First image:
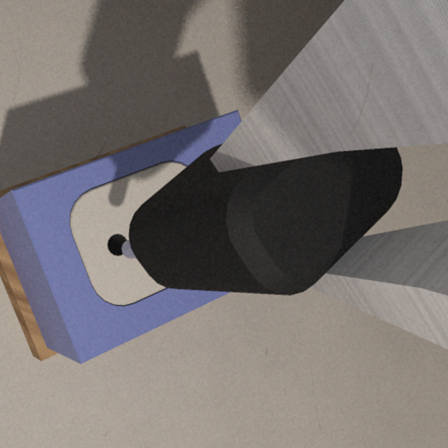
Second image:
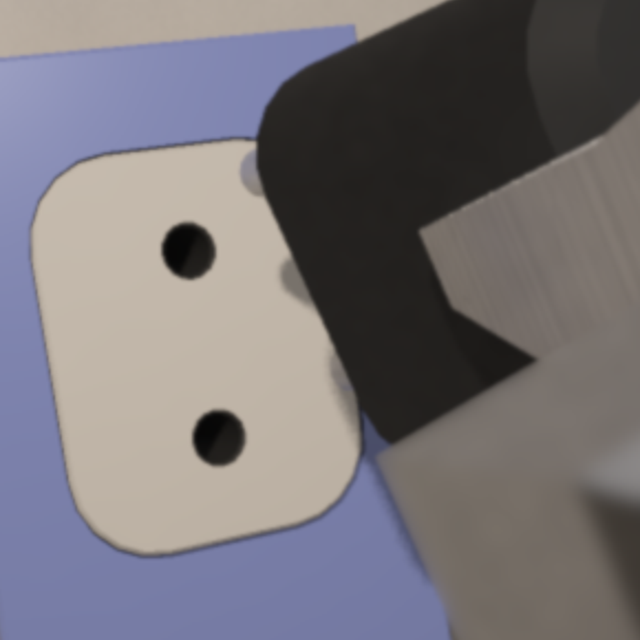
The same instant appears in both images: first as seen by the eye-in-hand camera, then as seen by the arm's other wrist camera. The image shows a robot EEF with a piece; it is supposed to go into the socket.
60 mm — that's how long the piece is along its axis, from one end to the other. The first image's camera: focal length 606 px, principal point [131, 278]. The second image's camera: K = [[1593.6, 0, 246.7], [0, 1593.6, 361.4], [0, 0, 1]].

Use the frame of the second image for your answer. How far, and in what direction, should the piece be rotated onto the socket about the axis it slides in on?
17 degrees clockwise
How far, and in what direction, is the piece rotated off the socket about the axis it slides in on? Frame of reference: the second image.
17 degrees counterclockwise
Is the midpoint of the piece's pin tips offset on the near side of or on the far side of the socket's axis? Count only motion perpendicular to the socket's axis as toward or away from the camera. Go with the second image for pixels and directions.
far side
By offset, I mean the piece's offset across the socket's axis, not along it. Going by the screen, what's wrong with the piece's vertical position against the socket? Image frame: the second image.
It's high
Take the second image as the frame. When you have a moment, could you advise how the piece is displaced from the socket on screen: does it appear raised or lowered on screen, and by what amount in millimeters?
Raised, 5.6 mm
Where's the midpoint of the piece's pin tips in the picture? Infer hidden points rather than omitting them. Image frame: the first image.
[159, 224]
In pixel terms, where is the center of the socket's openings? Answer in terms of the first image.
[148, 232]
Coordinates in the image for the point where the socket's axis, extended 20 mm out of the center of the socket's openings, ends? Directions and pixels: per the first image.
[181, 226]
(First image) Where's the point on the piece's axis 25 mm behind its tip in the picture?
[211, 214]
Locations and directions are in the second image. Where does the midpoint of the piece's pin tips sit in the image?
[305, 271]
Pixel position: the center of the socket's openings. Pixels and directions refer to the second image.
[204, 344]
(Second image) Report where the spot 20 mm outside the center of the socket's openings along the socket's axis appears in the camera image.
[283, 337]
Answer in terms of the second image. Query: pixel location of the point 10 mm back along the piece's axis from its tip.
[355, 262]
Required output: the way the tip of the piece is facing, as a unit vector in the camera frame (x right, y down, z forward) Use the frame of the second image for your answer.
[-0.38, 0.02, 0.93]
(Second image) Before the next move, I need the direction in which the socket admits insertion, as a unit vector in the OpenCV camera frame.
[-0.38, 0.02, 0.93]
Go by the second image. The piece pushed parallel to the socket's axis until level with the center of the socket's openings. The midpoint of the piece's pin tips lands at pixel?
[219, 286]
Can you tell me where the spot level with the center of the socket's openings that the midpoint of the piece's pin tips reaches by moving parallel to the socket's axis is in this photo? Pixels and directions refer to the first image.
[127, 230]
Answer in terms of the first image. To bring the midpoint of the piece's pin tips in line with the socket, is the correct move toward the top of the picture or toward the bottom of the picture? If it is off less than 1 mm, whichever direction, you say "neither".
down
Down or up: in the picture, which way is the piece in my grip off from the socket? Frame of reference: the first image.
up
